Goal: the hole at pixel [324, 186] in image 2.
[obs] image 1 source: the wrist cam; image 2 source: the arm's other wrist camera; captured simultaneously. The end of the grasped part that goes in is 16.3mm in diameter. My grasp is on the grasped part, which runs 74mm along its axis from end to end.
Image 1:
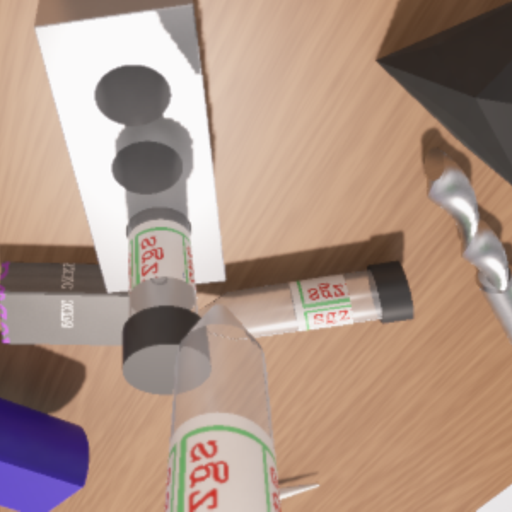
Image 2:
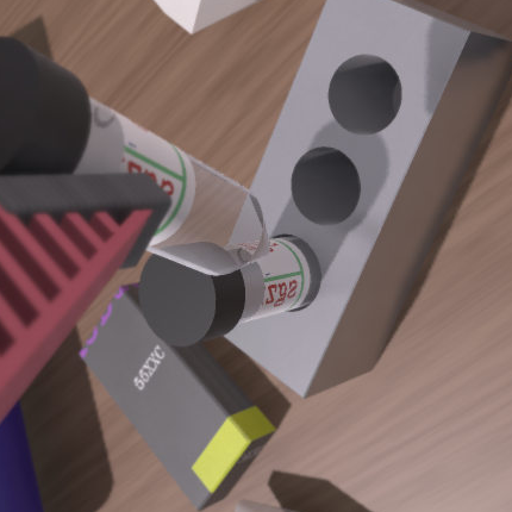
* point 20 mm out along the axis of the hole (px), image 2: (276, 189)

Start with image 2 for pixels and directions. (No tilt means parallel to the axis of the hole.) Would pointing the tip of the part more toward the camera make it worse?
No

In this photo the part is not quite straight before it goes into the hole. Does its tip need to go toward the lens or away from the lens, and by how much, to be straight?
Toward the lens, 7°
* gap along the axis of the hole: 41 mm

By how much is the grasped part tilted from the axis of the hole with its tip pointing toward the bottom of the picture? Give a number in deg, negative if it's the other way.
17

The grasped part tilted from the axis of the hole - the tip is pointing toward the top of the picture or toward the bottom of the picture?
down
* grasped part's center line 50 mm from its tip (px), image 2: (95, 167)
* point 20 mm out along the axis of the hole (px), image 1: (149, 229)

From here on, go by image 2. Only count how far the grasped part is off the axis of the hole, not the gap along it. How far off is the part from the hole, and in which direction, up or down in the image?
11 mm down

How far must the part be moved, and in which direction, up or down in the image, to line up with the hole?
11 mm up
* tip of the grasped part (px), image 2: (260, 247)
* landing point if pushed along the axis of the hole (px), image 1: (201, 173)
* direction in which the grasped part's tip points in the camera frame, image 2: [0.55, 0.35, 0.76]
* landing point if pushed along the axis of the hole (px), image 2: (365, 230)
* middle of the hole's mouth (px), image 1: (146, 168)

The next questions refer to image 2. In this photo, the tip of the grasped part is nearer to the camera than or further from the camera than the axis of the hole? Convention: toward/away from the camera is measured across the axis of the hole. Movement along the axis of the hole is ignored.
nearer

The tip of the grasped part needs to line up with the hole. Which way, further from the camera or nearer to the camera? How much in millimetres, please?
further, 8 mm
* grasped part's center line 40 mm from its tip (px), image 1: (222, 474)
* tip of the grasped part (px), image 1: (219, 312)
